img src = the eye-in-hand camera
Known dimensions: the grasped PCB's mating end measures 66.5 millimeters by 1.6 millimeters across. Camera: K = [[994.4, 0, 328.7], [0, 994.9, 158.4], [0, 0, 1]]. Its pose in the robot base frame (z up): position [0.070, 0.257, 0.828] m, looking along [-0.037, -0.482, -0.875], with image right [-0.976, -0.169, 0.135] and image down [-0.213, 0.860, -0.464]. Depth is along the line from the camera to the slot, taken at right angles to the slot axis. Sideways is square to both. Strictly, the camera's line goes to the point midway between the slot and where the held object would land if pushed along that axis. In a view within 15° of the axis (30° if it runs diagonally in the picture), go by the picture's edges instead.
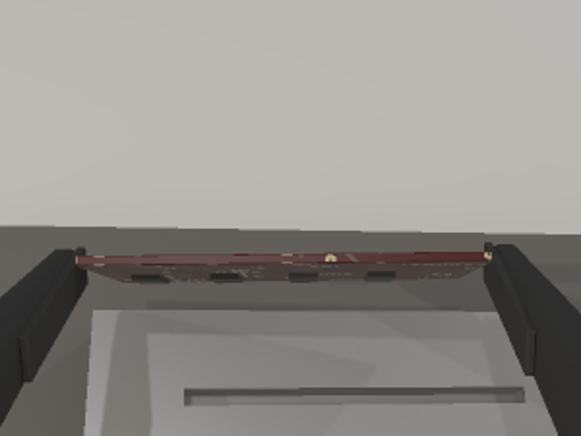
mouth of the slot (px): (358, 395)
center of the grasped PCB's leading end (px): (290, 276)
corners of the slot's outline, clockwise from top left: (184, 388), (523, 386), (525, 402), (184, 405)
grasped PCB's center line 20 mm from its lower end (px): (287, 268)
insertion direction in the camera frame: [-0.13, 0.46, 0.88]
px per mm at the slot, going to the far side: 4.9
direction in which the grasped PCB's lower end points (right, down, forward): [-0.01, 0.19, 0.98]
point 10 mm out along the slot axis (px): (367, 382)
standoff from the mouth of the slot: 7.6 mm
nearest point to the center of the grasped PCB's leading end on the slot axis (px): (364, 385)
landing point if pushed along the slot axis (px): (287, 290)
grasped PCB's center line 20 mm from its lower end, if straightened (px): (302, 237)
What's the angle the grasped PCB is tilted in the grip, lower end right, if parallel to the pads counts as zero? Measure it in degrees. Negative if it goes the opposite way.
0
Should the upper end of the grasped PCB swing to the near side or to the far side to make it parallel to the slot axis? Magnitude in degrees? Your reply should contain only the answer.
18° to the far side
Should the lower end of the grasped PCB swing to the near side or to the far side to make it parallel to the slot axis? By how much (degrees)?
18° to the near side
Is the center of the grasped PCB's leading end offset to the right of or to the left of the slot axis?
left
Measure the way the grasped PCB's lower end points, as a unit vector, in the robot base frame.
[-0.07, -0.31, -0.95]
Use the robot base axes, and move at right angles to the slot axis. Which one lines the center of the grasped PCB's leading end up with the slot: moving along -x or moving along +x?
-x
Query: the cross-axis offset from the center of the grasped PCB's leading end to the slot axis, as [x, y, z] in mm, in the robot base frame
[-18.0, 18.6, 0.0]
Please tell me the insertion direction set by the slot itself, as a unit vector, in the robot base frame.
[0.00, 0.00, -1.00]
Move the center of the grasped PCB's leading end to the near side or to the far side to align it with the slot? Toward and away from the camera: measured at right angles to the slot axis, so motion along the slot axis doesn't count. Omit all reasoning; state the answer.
near side
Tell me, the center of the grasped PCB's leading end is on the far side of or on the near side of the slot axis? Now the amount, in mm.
14.4 mm to the far side
